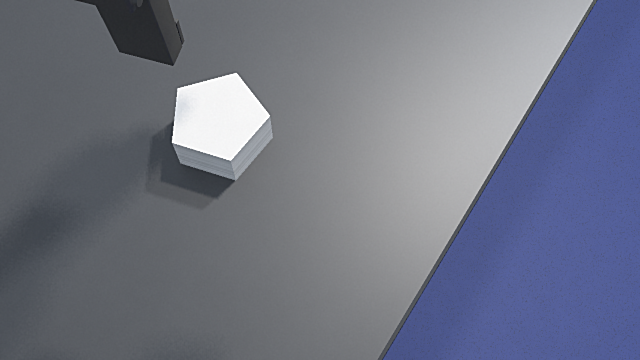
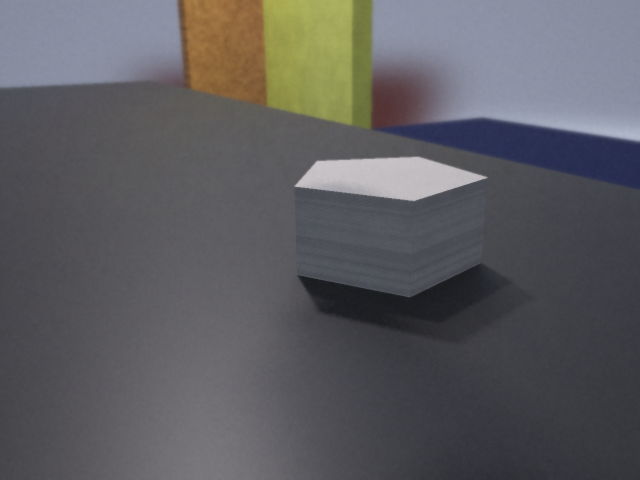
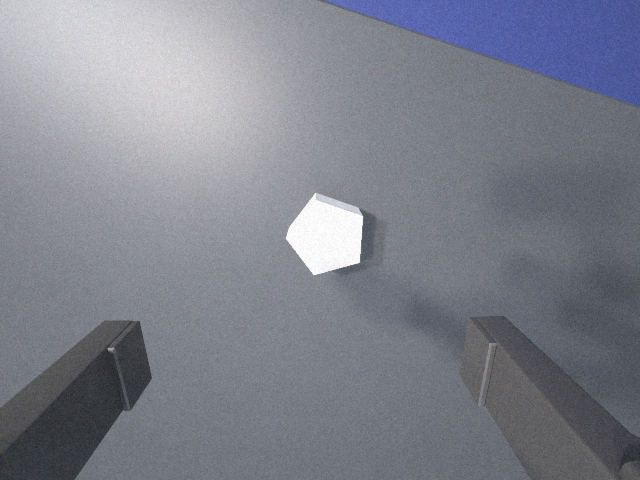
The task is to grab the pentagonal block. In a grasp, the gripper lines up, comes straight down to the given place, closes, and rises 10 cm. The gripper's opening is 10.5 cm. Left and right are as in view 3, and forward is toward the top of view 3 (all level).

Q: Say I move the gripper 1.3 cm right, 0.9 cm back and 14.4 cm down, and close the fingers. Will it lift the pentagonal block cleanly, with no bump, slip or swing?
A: Yes

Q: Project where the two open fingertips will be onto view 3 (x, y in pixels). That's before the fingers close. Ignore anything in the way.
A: (259, 237) and (397, 236)
